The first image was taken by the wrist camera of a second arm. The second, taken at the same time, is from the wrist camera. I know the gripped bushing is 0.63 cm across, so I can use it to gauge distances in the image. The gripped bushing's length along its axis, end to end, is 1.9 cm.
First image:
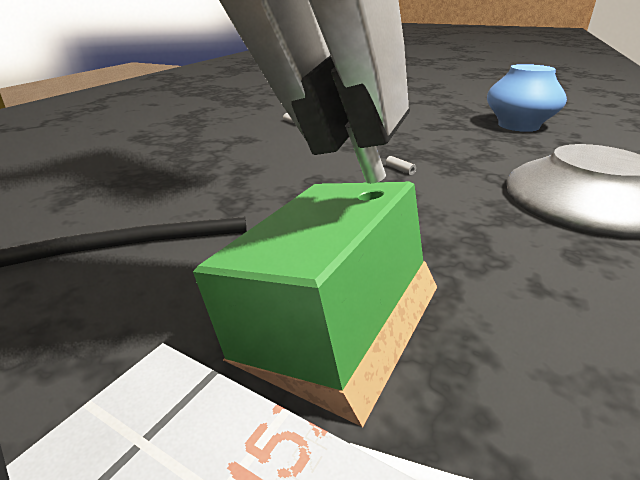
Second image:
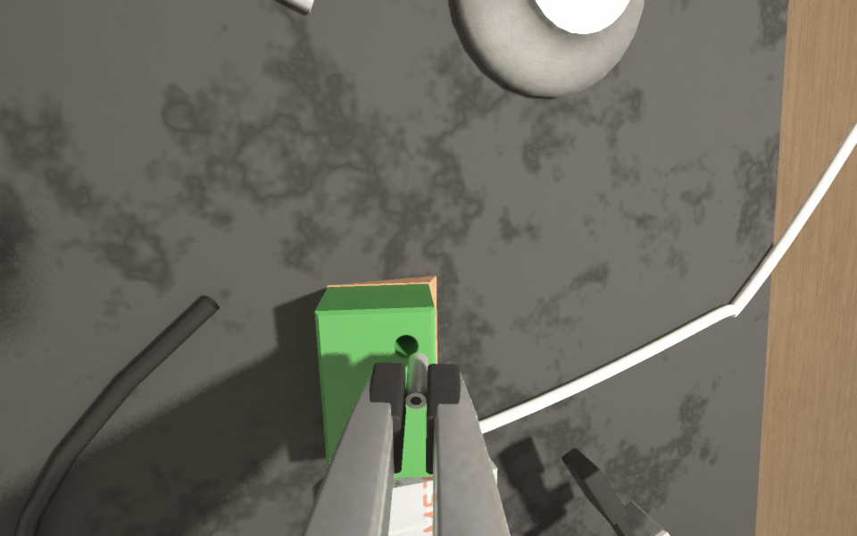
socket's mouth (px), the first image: x=370, y=195
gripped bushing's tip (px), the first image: x=375, y=177
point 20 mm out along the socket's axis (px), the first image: x=360, y=132
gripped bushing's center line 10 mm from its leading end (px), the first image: x=365, y=148
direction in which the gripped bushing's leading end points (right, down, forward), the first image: [0.37, 0.77, 0.51]
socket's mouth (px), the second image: x=405, y=346
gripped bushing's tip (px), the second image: x=418, y=360
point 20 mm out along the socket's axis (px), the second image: x=407, y=373
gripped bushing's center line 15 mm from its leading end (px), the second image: x=416, y=392
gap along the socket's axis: 6.4 mm
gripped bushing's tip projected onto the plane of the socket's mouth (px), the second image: x=417, y=352
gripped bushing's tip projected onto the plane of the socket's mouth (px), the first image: x=378, y=197
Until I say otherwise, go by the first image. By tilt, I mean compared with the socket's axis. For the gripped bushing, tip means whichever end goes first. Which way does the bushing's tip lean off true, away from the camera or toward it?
Away
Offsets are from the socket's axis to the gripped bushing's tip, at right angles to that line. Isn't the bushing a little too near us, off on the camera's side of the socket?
Yes
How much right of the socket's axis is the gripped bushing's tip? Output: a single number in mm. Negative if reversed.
2.4
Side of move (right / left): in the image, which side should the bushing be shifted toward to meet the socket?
Left
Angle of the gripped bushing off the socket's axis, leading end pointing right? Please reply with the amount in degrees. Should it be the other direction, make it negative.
10
